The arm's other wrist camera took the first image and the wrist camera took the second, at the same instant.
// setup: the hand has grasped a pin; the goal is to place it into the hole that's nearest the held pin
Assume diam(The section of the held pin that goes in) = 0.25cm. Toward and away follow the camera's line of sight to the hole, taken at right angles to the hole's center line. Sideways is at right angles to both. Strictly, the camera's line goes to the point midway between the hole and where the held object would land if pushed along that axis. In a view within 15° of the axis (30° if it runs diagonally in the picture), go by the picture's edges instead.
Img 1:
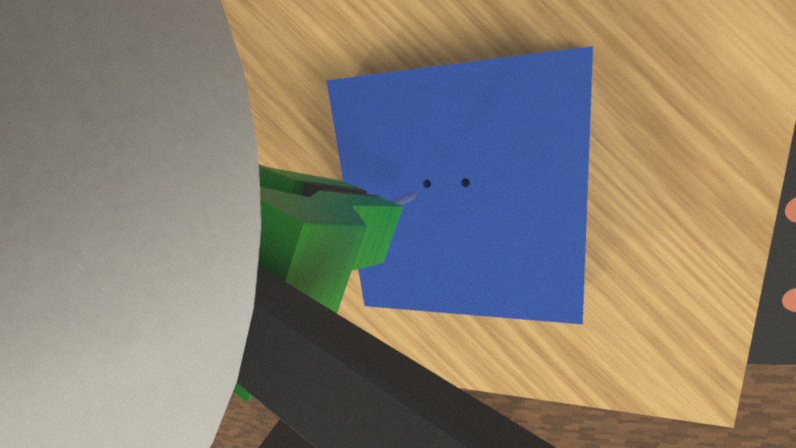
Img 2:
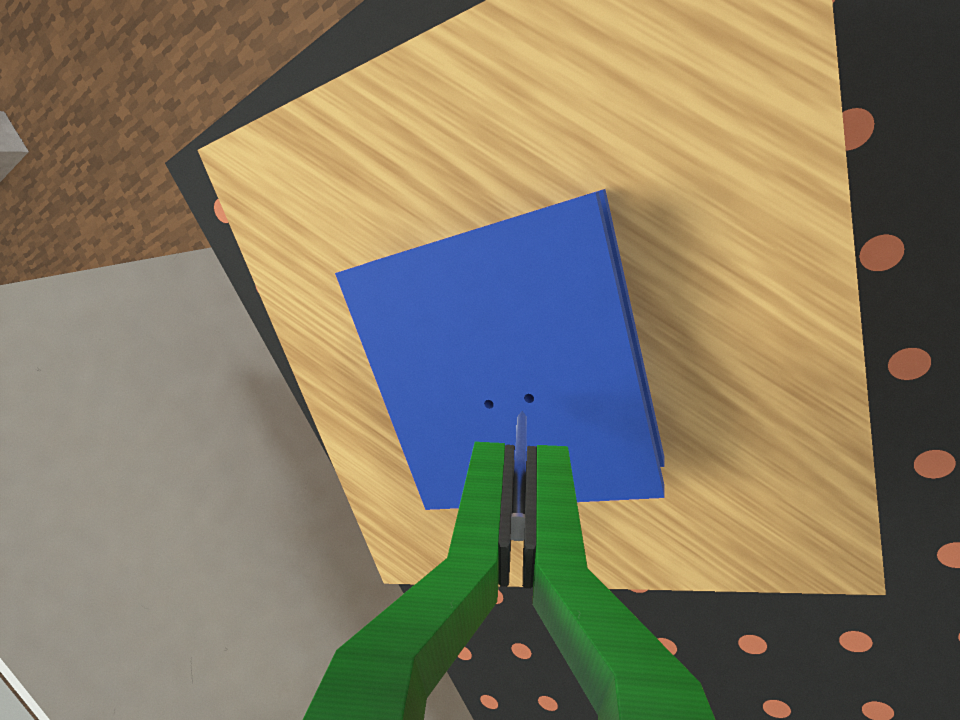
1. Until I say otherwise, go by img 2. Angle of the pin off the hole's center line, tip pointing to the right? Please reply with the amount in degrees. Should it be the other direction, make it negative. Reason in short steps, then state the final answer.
Tip at x=522, y=411
30 mm back along its center line: x=519, y=476
If it were straight, that would be at x=486, y=474
The difference has a component of 30.4 px to the right
At about 4.79 px/mm, that's 30.4 / 4.79 = 6.3 mm
Its rear end leans asin(6.3 / 30) = 12° that way, so its tip points to the left
Answer: -12
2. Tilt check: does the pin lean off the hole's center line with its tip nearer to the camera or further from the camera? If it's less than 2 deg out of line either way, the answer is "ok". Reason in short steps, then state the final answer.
Tip at x=522, y=411
30 mm back along its center line: x=519, y=476
If it were straight, that would be at x=486, y=474
The difference has a component of 12.7 px nearer to the camera
At about 3.77 px/mm, that's 12.7 / 3.77 = 3.4 mm
Its rear end leans asin(3.4 / 30) = 7° that way, so its tip points further from the camera
Answer: further
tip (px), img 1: x=417, y=192
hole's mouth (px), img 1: x=426, y=183
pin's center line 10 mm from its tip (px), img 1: x=400, y=200
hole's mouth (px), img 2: x=529, y=398
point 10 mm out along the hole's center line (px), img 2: x=519, y=414
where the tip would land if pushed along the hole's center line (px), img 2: x=530, y=397
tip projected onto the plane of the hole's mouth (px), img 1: x=425, y=184
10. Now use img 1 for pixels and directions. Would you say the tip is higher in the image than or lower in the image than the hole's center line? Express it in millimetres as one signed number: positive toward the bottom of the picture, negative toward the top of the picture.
0.3
